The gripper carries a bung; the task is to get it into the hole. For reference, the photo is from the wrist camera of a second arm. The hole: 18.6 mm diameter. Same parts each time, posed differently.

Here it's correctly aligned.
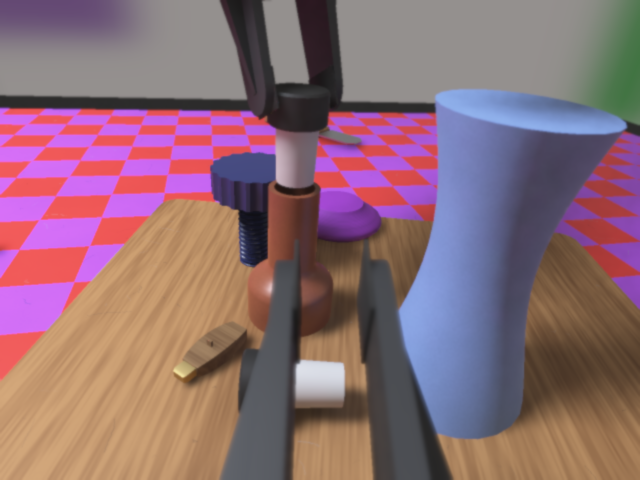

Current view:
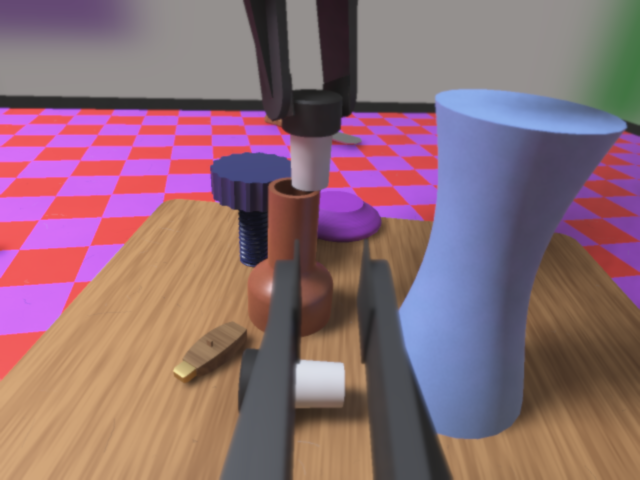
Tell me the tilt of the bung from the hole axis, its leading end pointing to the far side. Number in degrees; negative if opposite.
0
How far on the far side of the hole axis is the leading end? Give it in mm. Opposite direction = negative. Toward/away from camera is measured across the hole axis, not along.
4
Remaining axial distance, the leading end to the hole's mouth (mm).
0 mm

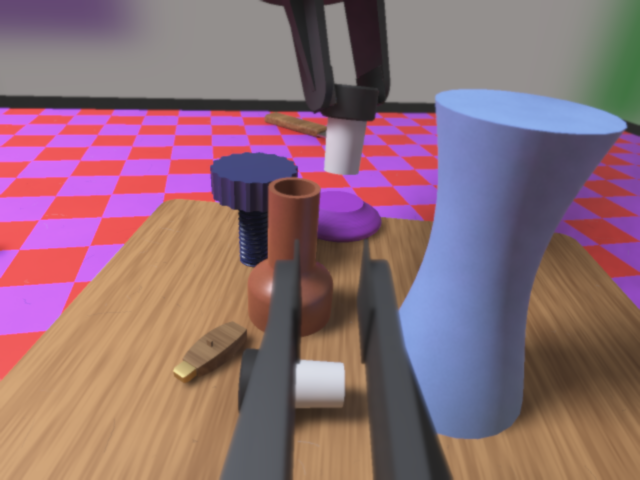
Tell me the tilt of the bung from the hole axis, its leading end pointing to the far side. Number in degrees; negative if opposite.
-11
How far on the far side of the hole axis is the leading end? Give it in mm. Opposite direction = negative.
19
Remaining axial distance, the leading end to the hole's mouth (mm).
2 mm

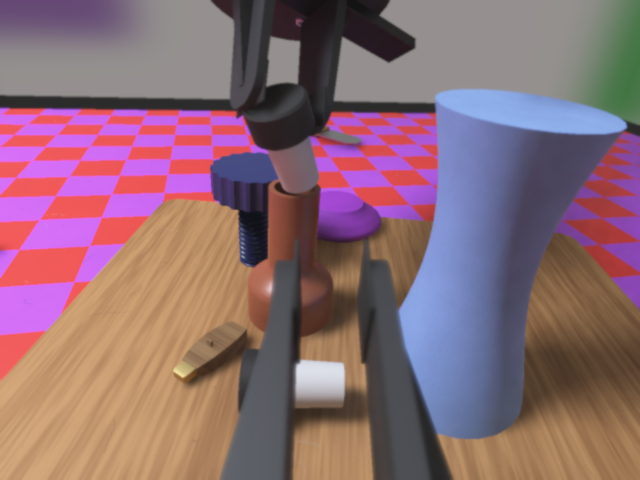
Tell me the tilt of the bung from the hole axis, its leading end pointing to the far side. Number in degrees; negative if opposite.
17
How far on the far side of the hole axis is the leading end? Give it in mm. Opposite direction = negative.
-4
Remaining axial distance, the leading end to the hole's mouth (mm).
5 mm

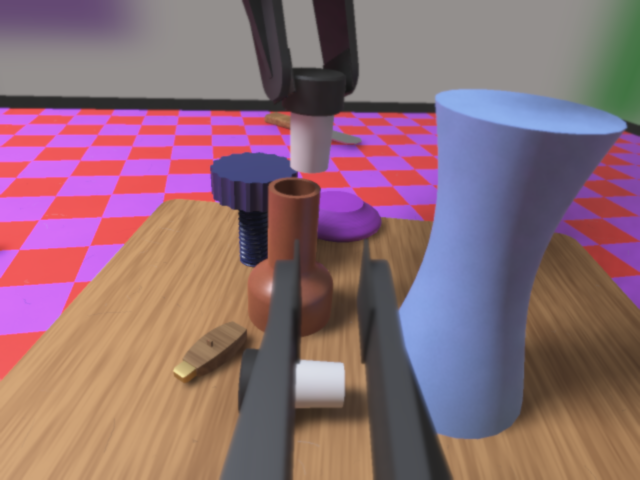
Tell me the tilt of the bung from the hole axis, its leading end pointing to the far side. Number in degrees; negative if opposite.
0
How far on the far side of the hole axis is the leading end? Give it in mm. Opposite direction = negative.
2
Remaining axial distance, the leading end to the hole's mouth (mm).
10 mm

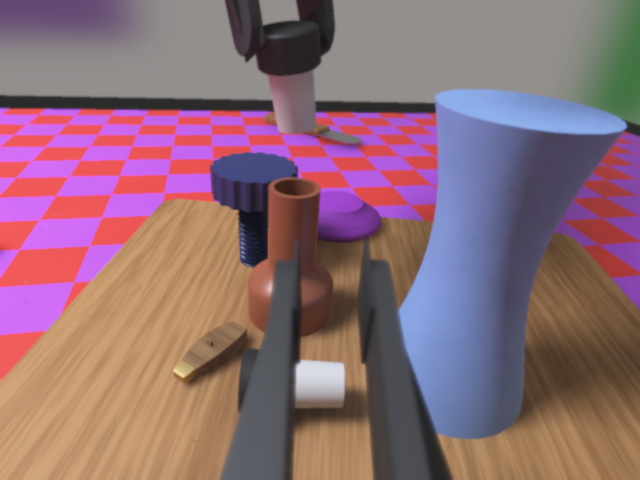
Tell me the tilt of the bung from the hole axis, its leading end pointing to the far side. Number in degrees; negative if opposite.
7
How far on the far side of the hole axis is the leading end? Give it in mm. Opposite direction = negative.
7
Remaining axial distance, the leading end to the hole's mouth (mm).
26 mm

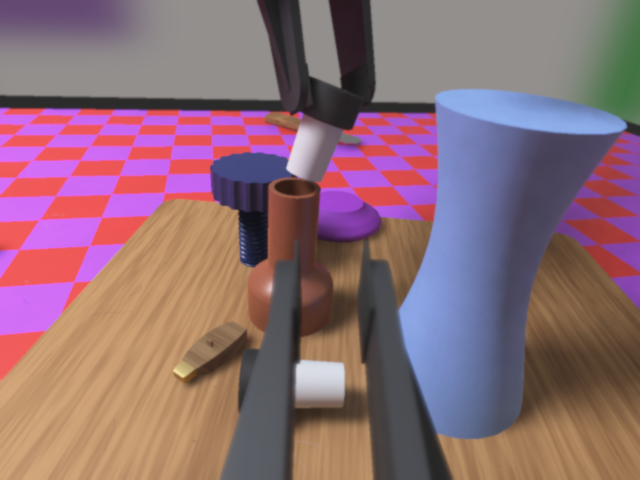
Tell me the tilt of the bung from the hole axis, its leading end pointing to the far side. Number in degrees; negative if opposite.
-9
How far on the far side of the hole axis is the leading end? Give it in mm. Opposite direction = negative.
1
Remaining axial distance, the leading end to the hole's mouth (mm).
6 mm

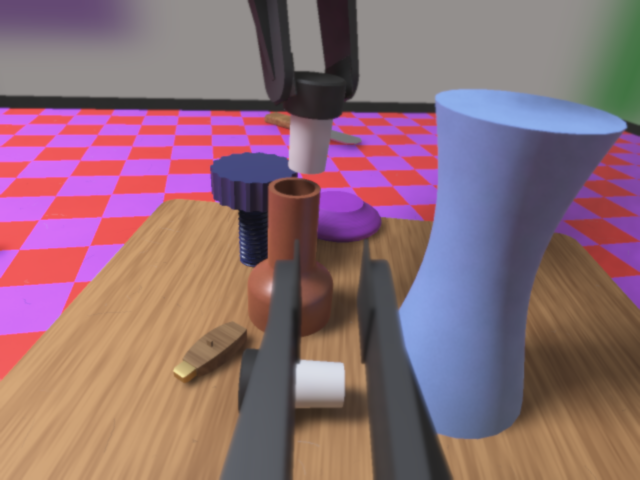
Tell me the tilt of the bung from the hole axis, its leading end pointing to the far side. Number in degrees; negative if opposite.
0
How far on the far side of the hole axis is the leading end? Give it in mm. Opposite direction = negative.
7
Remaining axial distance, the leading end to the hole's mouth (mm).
7 mm
